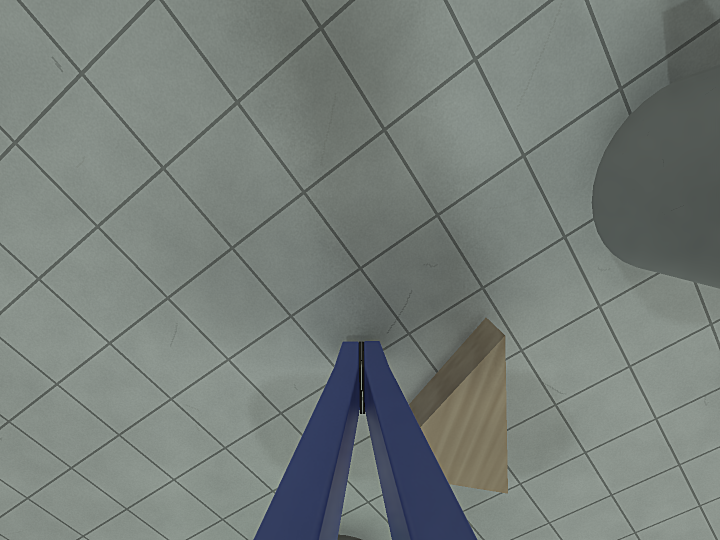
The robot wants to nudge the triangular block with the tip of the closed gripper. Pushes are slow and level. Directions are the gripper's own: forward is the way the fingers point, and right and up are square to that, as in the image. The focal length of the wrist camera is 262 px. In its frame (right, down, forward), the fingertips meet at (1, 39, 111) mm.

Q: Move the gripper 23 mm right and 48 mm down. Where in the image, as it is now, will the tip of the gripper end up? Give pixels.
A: (411, 449)

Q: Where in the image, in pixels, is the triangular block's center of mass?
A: (455, 424)

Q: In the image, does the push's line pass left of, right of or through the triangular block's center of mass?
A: Left of it

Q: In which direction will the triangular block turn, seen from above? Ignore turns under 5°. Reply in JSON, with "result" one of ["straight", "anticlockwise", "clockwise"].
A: {"result": "anticlockwise"}

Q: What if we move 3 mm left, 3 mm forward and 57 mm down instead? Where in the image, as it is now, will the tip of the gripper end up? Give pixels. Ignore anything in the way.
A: (356, 458)
